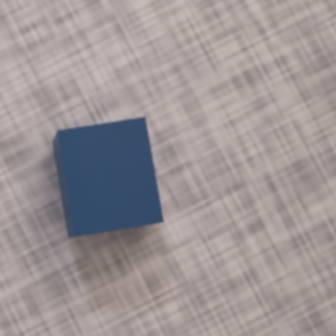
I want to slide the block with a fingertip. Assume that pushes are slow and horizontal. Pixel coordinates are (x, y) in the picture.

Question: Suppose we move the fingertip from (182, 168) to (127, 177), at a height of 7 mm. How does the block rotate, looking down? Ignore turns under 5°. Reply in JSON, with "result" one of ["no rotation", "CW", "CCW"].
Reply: {"result": "no rotation"}
